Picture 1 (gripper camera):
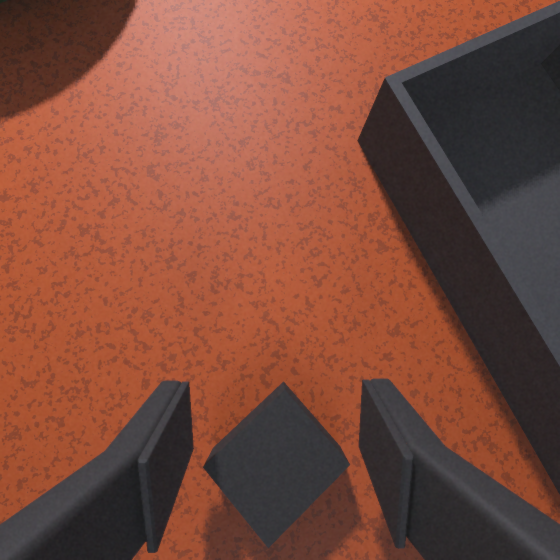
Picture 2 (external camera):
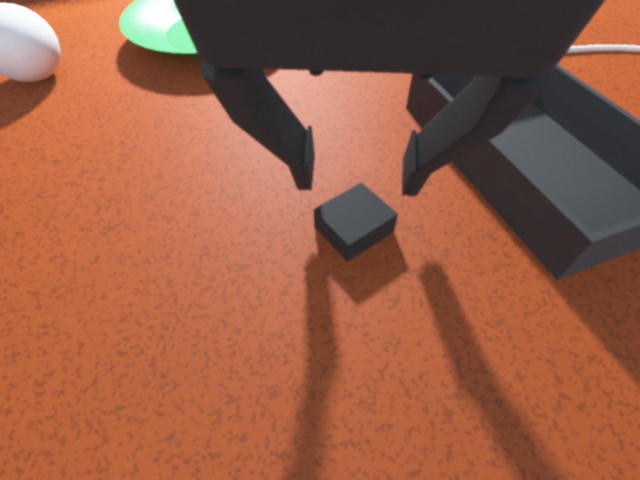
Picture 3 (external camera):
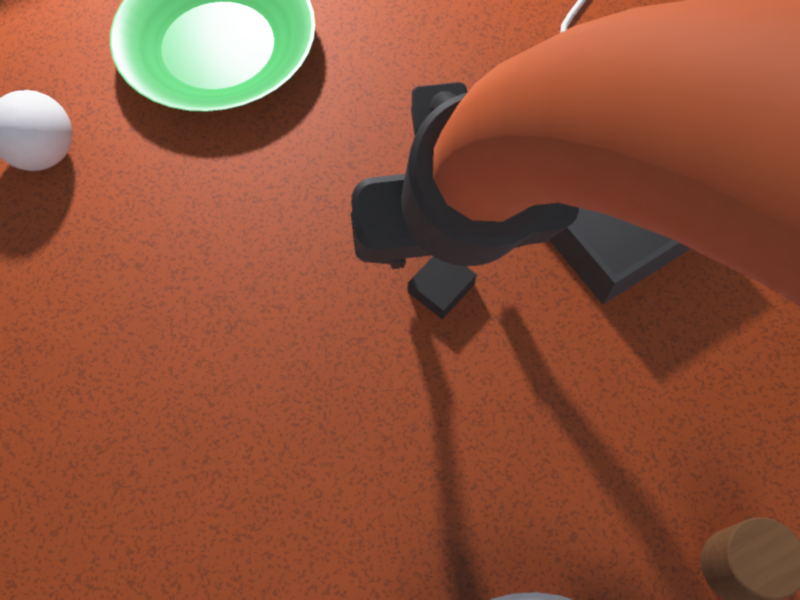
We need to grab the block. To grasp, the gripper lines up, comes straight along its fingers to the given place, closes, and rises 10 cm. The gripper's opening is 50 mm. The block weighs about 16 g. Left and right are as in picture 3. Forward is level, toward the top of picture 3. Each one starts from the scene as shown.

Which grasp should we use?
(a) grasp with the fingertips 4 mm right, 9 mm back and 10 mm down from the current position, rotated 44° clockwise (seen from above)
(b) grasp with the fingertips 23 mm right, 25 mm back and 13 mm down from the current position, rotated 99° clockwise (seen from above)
(a)

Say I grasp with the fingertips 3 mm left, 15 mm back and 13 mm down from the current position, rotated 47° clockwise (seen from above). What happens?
It's held firmly, and lifts cleanly.

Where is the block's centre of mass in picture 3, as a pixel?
(441, 283)

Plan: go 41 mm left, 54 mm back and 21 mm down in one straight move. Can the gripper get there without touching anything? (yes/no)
no

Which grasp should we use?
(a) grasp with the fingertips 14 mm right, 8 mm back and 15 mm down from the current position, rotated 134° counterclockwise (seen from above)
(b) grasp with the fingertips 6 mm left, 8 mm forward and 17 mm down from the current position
(a)

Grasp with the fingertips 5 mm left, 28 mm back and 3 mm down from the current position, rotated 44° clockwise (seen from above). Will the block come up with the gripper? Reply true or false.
false

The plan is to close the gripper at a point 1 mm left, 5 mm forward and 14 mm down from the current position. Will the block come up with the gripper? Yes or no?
No

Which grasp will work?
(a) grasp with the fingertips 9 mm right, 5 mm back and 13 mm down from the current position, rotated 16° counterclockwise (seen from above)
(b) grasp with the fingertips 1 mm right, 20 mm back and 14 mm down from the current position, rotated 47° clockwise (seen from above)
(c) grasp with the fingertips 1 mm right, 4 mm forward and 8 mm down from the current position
(b)

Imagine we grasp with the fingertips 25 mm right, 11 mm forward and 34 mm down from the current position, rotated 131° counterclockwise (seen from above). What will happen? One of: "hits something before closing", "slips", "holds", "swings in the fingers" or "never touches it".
hits something before closing

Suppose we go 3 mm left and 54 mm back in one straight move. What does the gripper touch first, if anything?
Nothing

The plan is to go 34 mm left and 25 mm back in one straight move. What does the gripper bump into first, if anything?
Nothing

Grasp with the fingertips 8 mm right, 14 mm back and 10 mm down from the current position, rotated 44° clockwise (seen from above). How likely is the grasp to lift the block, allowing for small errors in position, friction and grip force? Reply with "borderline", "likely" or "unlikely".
borderline

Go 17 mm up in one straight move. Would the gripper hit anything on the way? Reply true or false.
false
